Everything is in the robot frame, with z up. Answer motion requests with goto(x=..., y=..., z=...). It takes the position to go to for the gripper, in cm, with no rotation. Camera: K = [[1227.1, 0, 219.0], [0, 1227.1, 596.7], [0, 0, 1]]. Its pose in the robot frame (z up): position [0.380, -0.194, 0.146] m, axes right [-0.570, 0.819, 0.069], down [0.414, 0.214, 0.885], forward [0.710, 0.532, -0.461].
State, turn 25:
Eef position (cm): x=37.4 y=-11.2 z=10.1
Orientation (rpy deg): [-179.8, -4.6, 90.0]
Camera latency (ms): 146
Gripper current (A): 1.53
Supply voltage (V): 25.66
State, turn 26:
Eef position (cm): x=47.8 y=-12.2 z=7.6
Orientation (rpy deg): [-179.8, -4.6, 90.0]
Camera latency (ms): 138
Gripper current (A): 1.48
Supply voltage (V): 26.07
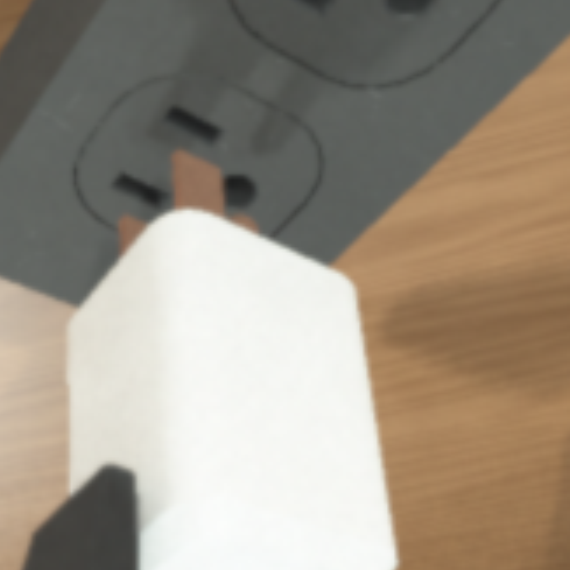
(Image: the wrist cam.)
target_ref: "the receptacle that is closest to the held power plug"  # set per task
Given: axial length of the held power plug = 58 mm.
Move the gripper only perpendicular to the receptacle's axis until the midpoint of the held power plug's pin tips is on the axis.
goto(x=47.8, y=-12.2, z=7.6)
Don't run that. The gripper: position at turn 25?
x=37.4 y=-11.2 z=10.1
